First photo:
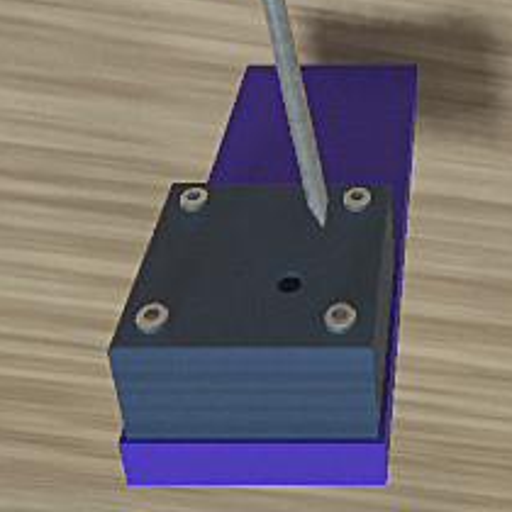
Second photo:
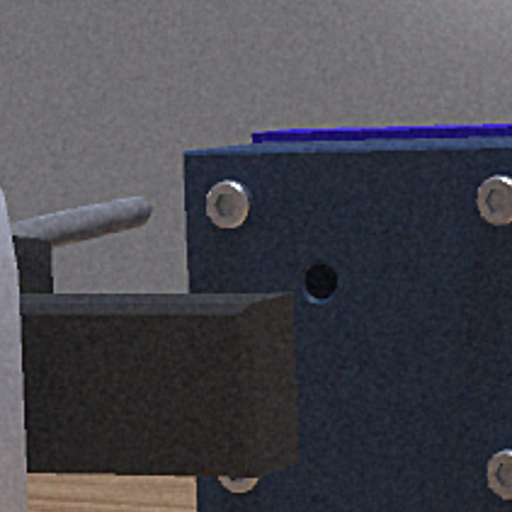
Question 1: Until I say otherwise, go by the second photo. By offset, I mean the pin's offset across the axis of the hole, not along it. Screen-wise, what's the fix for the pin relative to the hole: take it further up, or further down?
Take it further down on the screen.
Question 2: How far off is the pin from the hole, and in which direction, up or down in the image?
10 mm up
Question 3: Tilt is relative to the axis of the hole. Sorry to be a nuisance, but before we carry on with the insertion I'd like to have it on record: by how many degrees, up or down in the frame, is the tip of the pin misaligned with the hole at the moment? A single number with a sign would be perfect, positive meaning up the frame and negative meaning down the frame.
+2°
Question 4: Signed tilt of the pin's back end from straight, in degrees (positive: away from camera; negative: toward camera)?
-6°
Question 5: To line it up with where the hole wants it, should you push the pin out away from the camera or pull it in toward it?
Pull in
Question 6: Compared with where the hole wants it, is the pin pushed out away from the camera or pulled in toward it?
Pushed out
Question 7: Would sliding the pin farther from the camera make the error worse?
Yes
